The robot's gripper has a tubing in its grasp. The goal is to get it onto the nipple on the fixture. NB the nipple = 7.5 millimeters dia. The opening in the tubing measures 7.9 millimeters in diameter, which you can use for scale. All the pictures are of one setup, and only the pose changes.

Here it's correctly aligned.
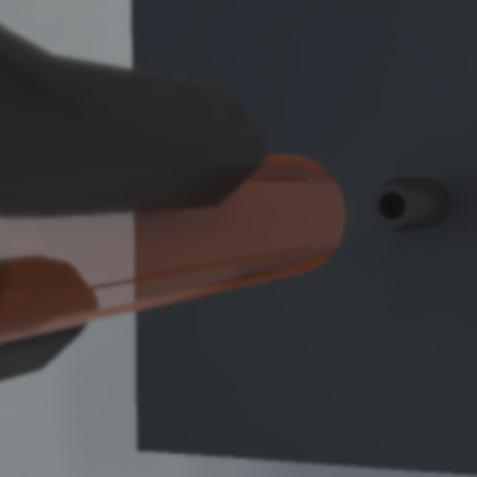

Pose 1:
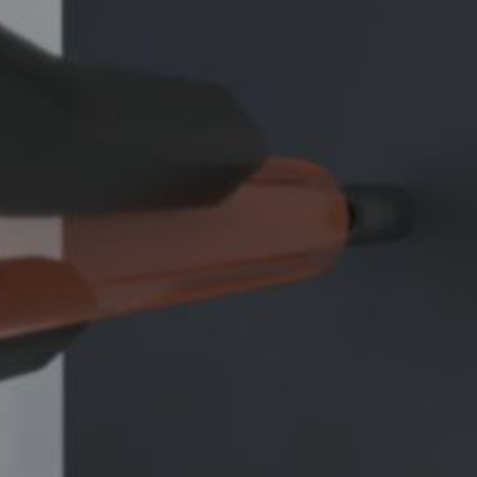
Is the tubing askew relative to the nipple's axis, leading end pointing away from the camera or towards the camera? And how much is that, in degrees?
0 degrees
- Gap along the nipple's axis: 10.5 mm

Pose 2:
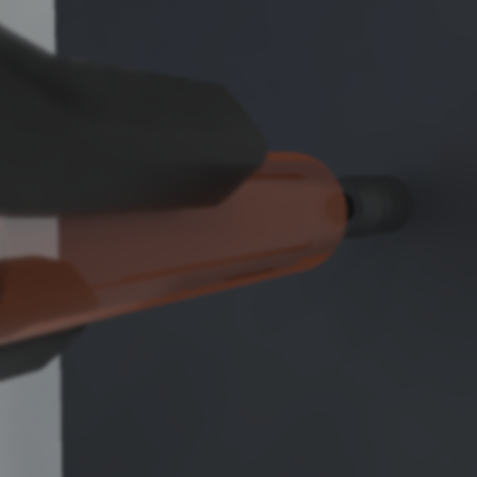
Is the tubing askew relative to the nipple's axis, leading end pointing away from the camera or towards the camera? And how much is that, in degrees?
0 degrees
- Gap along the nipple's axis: 11.2 mm

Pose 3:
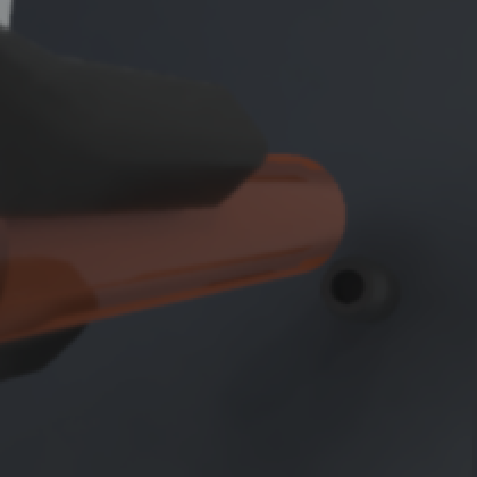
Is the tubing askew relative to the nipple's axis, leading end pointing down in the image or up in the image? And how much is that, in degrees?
Up, 10 degrees
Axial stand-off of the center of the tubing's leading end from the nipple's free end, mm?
Hard to tell when looking along the axis: probably 0 to 12 mm. A look from the side would help.

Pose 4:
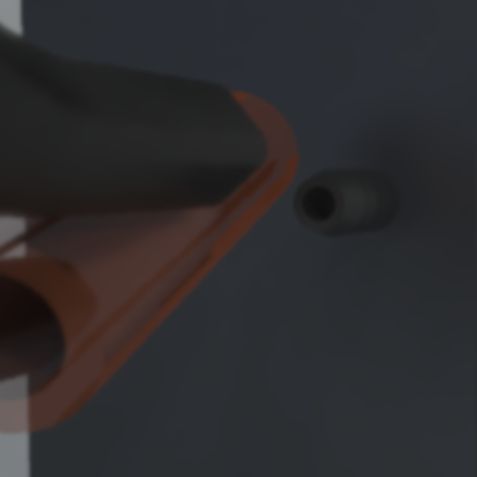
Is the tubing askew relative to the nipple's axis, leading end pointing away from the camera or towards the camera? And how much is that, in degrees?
Away, 12 degrees
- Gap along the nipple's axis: 5.7 mm

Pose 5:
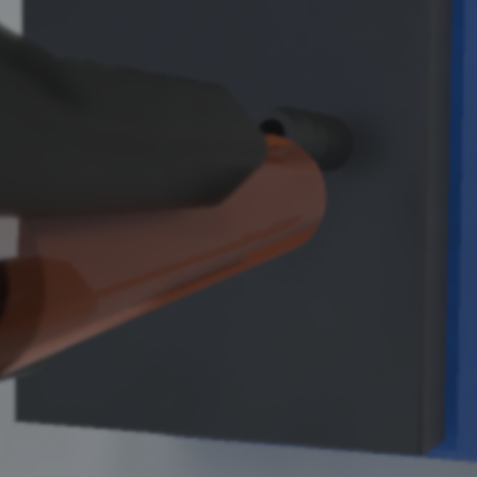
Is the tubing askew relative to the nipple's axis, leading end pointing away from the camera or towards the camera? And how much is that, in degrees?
Away, 8 degrees
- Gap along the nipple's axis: 12.3 mm
